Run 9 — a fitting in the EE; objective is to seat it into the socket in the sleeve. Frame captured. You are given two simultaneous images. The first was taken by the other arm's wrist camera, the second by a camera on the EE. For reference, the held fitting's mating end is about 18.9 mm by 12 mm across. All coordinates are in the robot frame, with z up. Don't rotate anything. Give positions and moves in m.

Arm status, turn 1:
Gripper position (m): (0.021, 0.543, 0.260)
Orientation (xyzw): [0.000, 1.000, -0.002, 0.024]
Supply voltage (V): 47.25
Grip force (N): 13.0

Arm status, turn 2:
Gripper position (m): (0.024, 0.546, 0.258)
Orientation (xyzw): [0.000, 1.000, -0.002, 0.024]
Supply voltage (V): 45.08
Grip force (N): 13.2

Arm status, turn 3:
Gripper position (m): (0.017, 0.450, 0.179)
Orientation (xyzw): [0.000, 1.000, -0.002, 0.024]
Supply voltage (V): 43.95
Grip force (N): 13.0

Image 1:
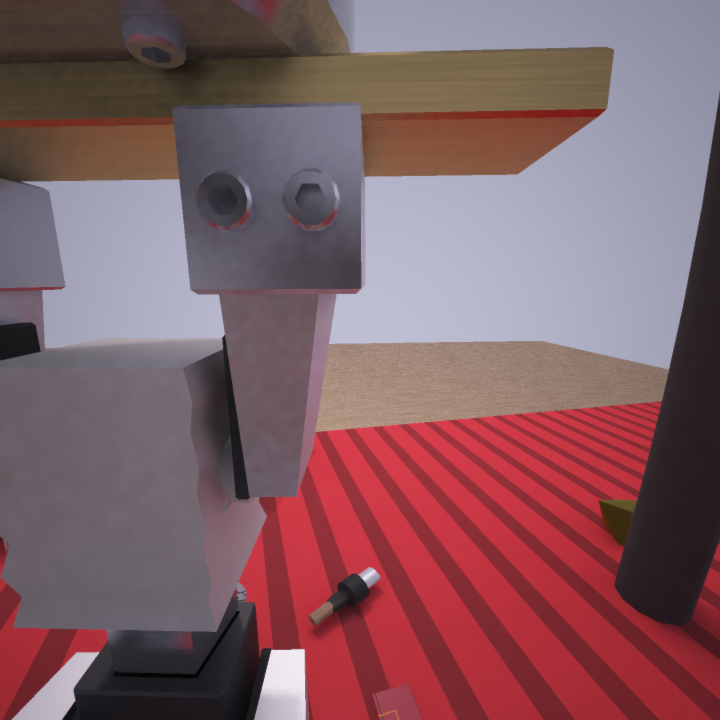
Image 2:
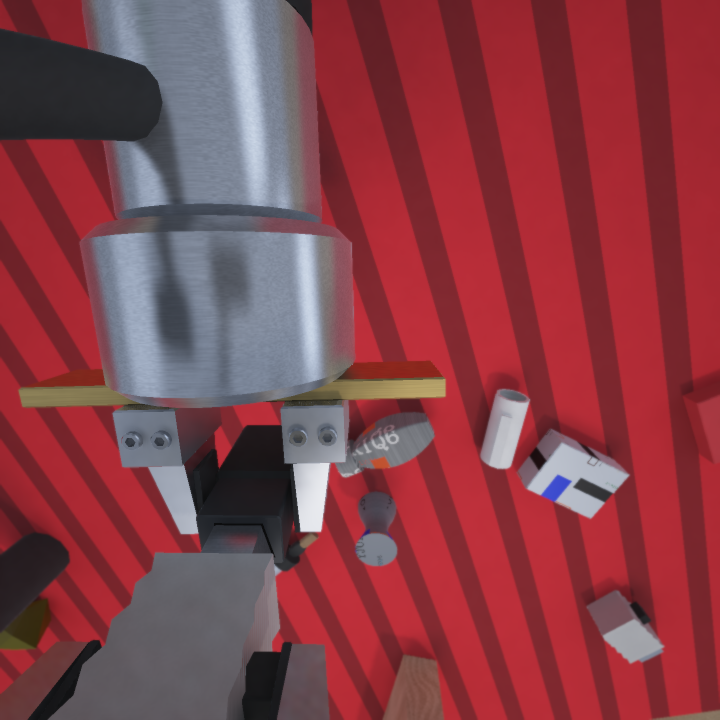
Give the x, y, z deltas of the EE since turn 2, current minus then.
(-0.007, -0.096, -0.079)

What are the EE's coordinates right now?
(0.017, 0.450, 0.179)
